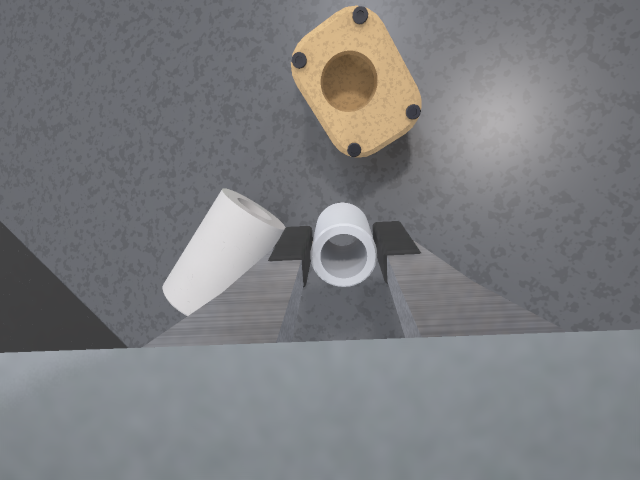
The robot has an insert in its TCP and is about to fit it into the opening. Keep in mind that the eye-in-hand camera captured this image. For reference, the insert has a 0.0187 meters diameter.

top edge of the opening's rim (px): (349, 50)
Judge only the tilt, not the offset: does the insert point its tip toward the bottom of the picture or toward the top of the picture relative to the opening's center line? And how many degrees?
5° down
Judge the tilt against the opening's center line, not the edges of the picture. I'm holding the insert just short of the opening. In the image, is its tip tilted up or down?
Down
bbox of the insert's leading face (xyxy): [316, 202, 368, 253]
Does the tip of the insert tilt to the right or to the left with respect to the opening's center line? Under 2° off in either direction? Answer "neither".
neither
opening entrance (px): (348, 82)
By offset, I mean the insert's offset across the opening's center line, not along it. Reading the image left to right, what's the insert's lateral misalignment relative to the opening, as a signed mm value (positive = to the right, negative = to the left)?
-1 mm
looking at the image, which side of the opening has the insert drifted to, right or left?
left
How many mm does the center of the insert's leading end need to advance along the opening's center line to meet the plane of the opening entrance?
Can't tell exactly when looking along the axis: about 11 to 26 mm. A look from the side would settle it.
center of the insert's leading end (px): (342, 228)
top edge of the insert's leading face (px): (342, 202)
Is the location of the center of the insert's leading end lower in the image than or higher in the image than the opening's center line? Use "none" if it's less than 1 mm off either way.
lower
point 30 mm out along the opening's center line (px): (350, 79)
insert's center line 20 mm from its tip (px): (343, 244)
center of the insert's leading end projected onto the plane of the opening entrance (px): (342, 216)
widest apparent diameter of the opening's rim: 62 px
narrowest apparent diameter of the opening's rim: 57 px
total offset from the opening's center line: 49 mm
